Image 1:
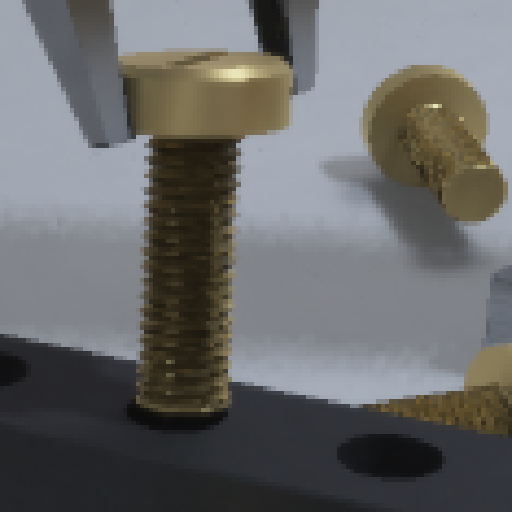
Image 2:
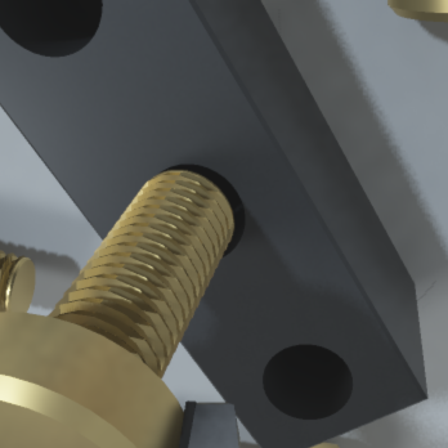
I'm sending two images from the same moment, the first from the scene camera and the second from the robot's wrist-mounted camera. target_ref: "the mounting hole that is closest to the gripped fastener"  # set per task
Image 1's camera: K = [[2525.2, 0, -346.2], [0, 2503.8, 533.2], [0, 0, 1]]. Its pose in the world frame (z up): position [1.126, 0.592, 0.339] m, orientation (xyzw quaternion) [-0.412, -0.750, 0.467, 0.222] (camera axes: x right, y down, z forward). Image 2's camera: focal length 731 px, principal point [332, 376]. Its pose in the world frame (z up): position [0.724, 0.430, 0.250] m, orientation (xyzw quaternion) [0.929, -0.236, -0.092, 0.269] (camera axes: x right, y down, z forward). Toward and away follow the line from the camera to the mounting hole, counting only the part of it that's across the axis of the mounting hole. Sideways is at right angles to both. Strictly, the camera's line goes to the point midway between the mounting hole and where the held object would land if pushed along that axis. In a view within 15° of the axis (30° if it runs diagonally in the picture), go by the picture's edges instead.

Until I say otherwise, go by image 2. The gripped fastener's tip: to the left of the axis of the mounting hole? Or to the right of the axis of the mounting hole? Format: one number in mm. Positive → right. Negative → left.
-1.2

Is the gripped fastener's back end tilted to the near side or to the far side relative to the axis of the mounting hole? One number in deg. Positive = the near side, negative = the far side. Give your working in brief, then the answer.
If it were straight, the gripped fastener would be seen about 24° from end-on
It's seen about 35° from end-on
Its back end leans 35 - 24 = 11° to the far side, so its tip points to the near side
Answer: -11

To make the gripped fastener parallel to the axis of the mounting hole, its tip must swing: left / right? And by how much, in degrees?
0 degrees
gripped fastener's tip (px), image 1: [182, 404]
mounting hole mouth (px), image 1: [176, 410]
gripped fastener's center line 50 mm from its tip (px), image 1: [192, 170]
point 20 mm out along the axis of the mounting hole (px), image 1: [180, 324]
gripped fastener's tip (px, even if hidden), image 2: [187, 212]
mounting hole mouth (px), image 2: [193, 215]
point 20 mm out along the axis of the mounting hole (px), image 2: [171, 254]
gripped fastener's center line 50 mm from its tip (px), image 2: [89, 375]
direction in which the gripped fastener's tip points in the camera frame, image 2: [0.15, -0.66, 0.74]
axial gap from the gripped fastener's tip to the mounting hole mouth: 1.8 mm
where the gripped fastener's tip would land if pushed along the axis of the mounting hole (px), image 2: [189, 209]
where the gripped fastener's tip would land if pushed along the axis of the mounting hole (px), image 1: [182, 412]

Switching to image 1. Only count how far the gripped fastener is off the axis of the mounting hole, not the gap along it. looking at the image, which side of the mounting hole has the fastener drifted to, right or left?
right

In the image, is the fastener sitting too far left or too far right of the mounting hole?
Right
